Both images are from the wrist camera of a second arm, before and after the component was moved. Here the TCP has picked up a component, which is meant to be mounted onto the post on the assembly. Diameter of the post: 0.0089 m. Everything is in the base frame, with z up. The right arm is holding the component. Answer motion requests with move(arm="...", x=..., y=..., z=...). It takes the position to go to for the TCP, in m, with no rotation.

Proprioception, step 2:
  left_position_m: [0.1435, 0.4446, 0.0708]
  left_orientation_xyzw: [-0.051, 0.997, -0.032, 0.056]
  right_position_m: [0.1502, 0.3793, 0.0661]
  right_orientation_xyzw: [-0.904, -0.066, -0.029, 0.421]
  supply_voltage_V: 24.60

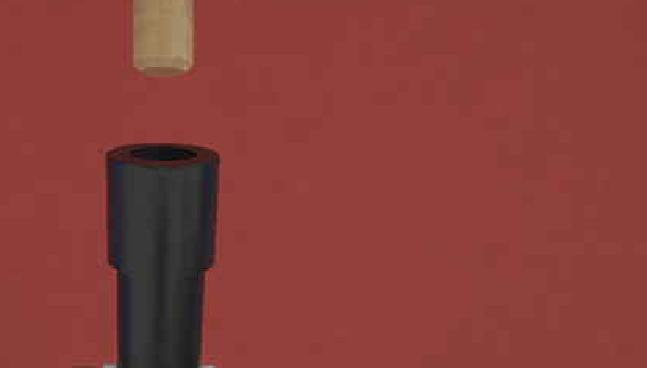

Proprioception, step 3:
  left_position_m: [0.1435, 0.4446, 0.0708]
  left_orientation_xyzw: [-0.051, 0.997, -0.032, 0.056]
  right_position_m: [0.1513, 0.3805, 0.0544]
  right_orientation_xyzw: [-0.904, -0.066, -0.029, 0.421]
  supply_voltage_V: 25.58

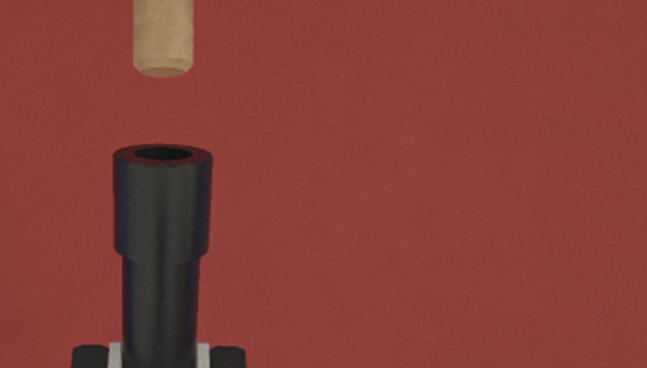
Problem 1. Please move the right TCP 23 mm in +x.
move(arm="right", x=0.1743, y=0.3805, z=0.0544)
